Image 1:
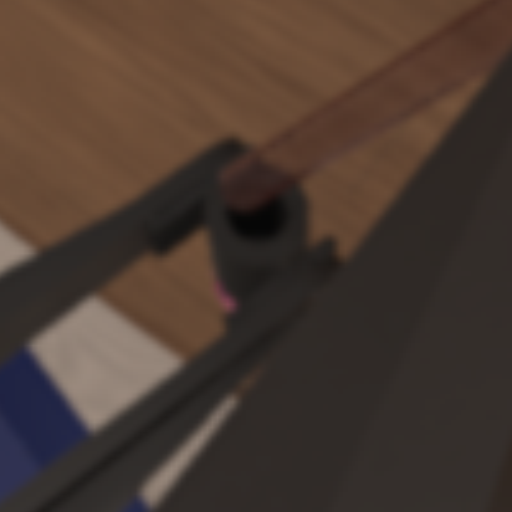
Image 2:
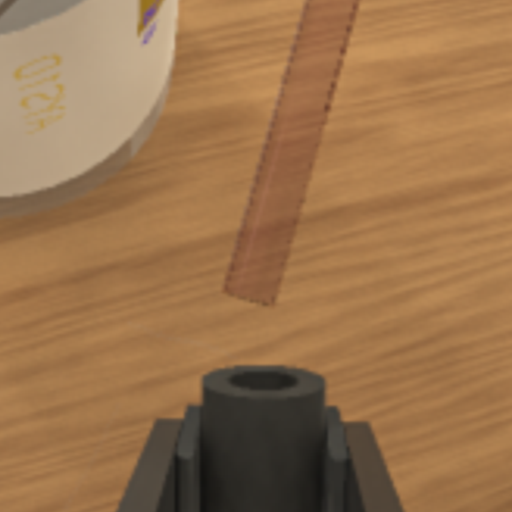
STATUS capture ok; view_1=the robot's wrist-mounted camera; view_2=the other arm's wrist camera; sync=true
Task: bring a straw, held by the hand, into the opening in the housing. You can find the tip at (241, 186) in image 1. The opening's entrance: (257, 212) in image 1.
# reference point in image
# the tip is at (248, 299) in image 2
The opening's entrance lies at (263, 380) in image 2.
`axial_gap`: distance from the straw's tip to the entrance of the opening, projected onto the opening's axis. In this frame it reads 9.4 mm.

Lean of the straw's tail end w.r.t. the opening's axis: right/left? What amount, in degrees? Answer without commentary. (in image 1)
21 degrees right
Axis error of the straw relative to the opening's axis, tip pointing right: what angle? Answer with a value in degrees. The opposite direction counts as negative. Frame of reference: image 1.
-21
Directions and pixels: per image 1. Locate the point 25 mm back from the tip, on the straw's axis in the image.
(316, 141)
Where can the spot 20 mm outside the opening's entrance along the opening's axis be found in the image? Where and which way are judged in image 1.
(254, 171)
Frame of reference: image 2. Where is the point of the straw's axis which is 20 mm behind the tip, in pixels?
(296, 128)
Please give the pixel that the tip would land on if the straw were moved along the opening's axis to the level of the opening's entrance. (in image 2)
(246, 382)
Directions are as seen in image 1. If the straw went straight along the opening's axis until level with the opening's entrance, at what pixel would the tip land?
(243, 205)
